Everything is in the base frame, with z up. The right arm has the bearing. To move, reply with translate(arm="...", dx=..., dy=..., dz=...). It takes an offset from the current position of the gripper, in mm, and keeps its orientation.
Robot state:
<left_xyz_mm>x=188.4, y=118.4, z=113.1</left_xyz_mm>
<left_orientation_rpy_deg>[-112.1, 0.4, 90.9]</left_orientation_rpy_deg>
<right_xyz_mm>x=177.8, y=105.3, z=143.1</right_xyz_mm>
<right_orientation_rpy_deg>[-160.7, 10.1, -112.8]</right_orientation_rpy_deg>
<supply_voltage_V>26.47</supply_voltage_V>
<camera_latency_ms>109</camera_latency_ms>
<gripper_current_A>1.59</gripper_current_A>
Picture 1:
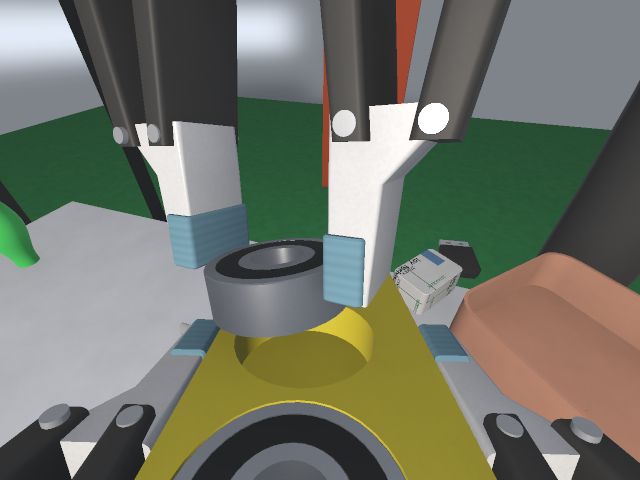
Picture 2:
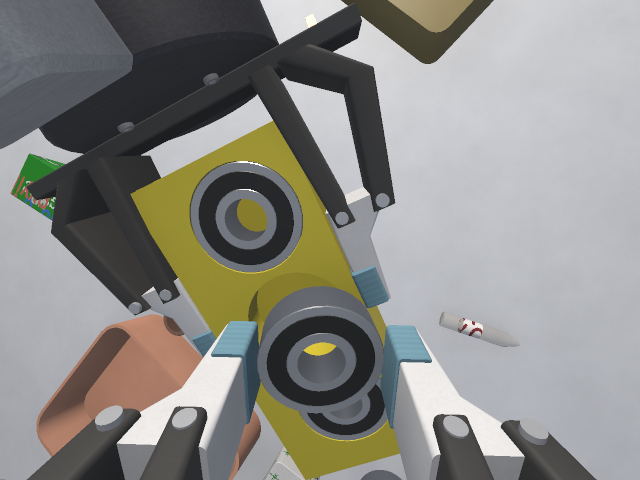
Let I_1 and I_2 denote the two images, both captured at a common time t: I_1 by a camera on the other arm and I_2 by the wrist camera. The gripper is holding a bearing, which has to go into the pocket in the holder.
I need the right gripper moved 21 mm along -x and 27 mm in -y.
translate(arm="right", dx=-21.0, dy=-27.0, dz=0.0)
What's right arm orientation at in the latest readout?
[-160.7, 10.1, -112.8]
